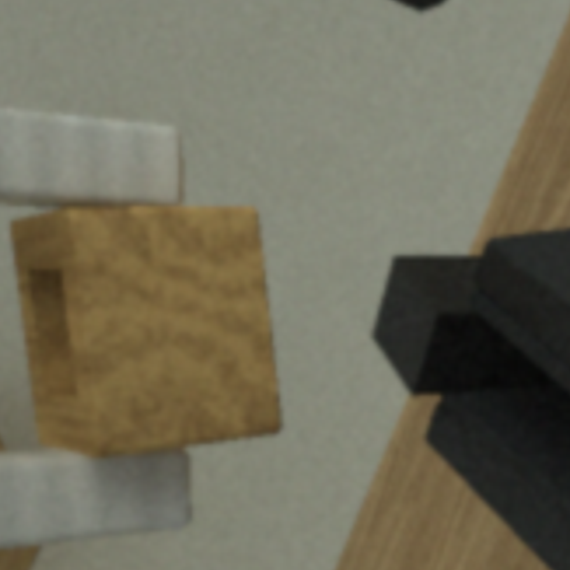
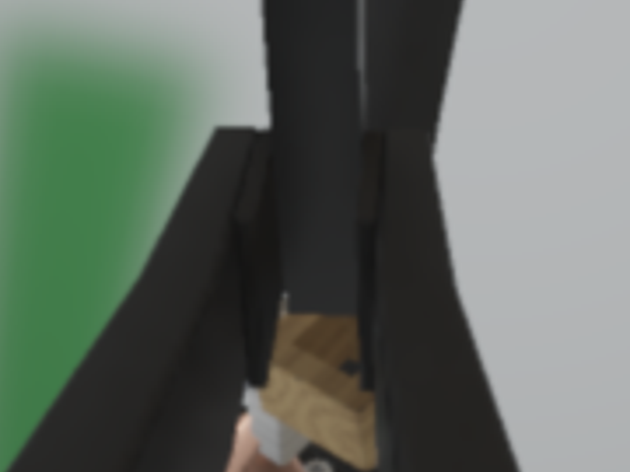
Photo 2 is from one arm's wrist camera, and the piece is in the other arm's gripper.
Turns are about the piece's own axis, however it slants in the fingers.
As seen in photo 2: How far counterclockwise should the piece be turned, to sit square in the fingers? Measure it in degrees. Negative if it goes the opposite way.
0
